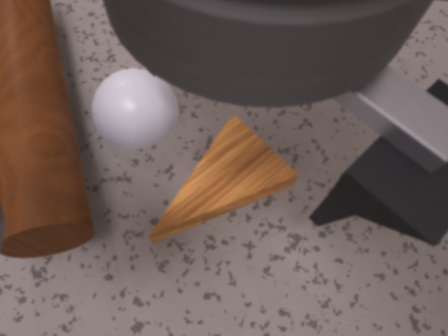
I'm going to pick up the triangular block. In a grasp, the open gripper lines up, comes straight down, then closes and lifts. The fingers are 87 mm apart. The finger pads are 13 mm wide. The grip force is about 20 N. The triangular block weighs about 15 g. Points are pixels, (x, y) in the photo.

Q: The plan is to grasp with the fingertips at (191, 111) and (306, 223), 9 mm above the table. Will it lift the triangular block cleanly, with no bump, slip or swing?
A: Yes
